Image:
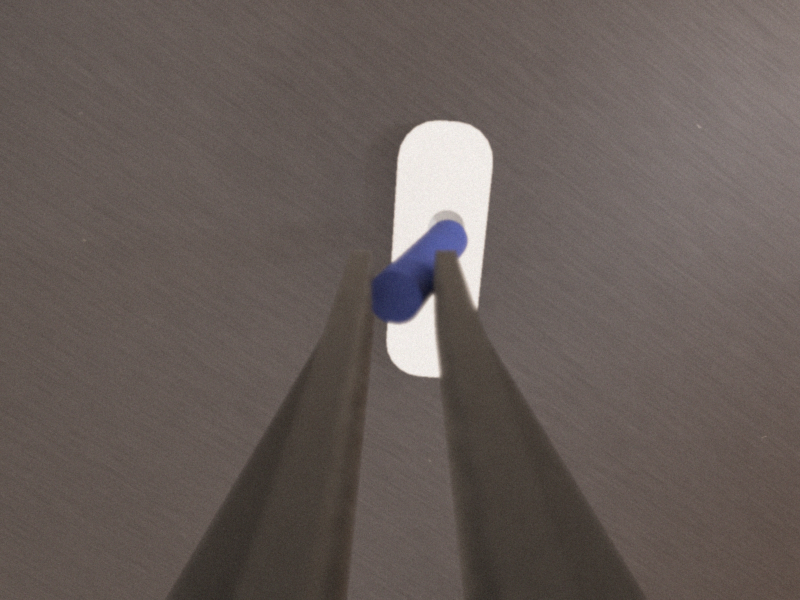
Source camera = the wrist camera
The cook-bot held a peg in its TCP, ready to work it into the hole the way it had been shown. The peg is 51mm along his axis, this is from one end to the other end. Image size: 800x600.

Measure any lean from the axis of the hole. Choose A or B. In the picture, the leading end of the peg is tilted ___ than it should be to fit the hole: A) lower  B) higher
B

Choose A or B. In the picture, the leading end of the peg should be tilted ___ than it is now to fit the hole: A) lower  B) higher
A

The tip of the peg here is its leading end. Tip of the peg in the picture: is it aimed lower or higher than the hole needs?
higher

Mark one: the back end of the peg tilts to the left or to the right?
left

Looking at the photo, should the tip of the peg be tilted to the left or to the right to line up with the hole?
To the left.
